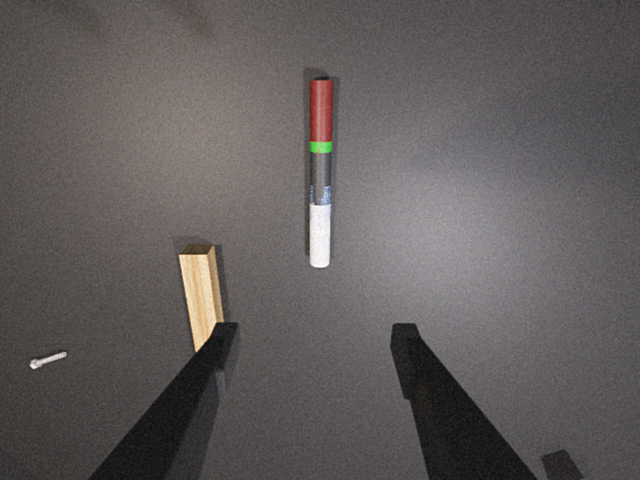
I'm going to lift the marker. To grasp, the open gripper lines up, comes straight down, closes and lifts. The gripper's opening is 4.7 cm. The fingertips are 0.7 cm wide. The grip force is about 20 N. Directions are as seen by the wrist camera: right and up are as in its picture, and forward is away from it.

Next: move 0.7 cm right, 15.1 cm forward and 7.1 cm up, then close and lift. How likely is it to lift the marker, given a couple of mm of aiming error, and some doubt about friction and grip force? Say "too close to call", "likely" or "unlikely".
unlikely
